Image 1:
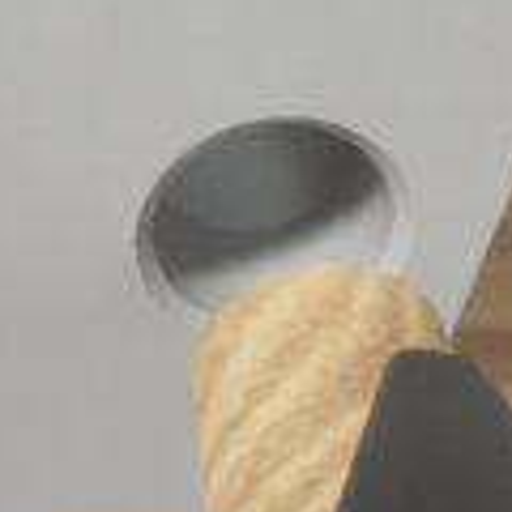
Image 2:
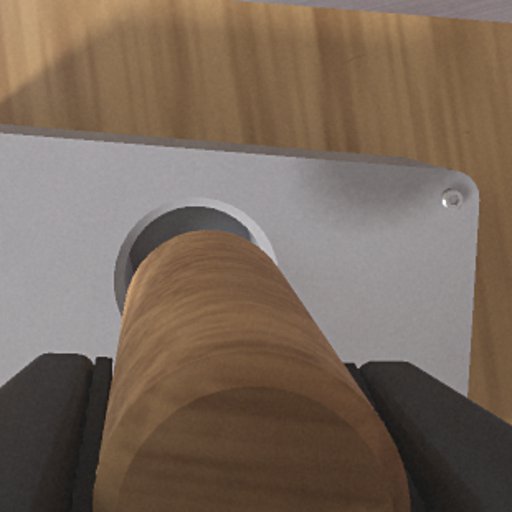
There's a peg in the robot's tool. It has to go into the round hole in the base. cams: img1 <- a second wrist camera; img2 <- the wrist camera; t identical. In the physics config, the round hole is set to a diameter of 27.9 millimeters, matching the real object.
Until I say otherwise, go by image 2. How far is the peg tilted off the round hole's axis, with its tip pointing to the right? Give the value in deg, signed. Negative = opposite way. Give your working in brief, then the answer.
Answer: Tip at [207, 310]
30 mm back along its center line: [228, 406]
If it were straight, that would be at [228, 406]
The difference has a component of 0.0 px to the right
At about 9.01 px/mm, that's 0.0 / 9.01 = 0.0 mm
Its tail end leans asin(0.0 / 30) = 0° that way
Final answer: 0

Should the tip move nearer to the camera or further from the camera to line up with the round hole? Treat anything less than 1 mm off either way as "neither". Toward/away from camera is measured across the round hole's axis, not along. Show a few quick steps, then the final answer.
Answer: Image 2: tip at [207, 310], round hole at [196, 280]
Image 1: tip at [316, 357], round hole at [276, 239]
Let g be the gap along the axis, d the offset away from image 2's camera, and s the offset to the right in image 2
s ≈ 0.8 mm
In image 2 it looks 4.7 mm out along the axis: 0.3 g + 0.96 d - 0.01 s = 4.7
In image 1 it looks 12.6 mm out along the axis: 0.59 g - 0.13 d + 0.8 s = 12.6
Solving: g = 20.0 mm, d = -1.3 mm
Final answer: Further

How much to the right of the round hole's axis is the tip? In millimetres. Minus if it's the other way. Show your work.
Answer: Tip at [207, 310], round hole at [196, 280]
Gap along the axis ≈ 20.0 mm
Pushed straight in, it lands at [199, 273]
Its miss has a component of 4.3 px to the right
Scale that way ≈ 5.2 px/mm
Offset = 4.3 / 5.2 = 0.8 mm
Final answer: 0.8
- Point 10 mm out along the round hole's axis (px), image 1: [289, 293]
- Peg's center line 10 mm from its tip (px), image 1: [334, 424]
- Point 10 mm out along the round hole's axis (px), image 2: [199, 298]
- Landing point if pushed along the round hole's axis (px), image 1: [287, 244]

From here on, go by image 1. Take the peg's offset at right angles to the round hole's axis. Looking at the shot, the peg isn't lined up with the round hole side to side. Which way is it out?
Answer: Right

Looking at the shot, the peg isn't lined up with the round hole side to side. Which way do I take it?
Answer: Left

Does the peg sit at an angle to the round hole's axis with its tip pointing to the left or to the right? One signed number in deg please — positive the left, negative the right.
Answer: 0
